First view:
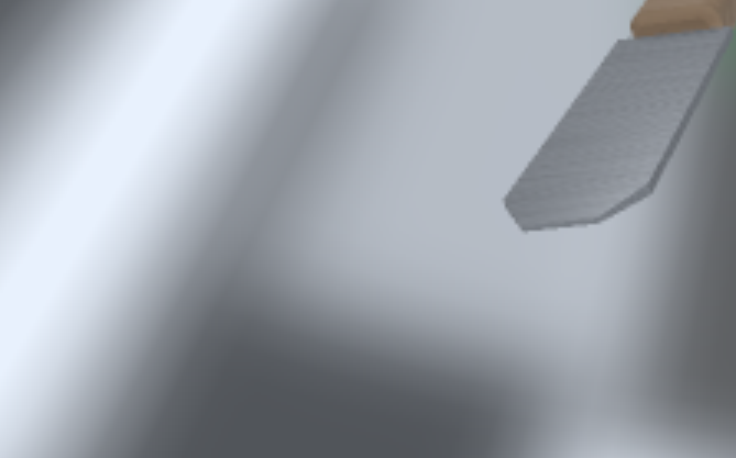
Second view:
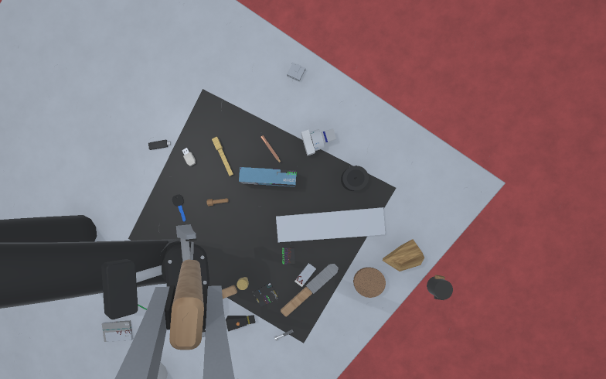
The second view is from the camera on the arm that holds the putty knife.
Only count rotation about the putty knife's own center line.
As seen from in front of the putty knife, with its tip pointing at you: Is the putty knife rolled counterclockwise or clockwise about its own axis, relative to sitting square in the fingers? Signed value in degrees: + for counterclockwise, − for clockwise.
4.3

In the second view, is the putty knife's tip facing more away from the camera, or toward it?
away
